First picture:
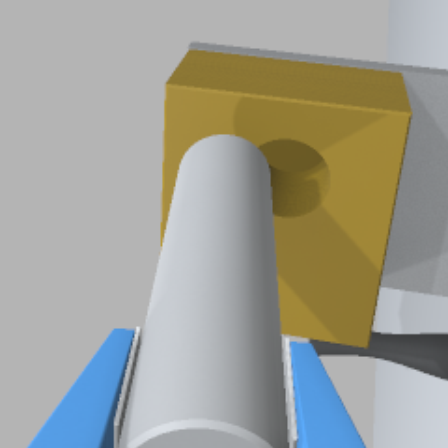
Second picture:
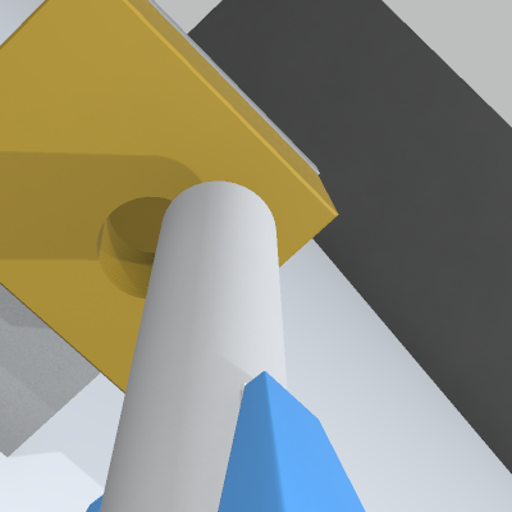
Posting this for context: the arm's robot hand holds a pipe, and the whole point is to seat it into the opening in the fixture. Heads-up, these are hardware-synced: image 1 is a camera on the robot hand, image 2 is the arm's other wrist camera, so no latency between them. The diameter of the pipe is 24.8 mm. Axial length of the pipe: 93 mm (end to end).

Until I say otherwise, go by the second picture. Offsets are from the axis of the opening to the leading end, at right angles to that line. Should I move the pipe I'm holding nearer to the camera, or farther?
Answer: I should move it farther.

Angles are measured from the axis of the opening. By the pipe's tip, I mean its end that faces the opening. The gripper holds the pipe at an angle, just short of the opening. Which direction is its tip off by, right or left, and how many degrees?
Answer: Right, 3.8 degrees

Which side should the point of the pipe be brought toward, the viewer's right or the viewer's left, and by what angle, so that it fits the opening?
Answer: The viewer's left, 3.8°

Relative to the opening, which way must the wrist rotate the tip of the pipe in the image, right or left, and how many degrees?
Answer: Left, 3.8 degrees

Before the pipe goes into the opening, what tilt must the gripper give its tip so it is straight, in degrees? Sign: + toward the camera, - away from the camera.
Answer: -6.4°

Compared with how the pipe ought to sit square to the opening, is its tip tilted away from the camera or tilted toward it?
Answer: Toward it

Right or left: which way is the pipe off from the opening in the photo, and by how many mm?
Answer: Right, 14.8 mm
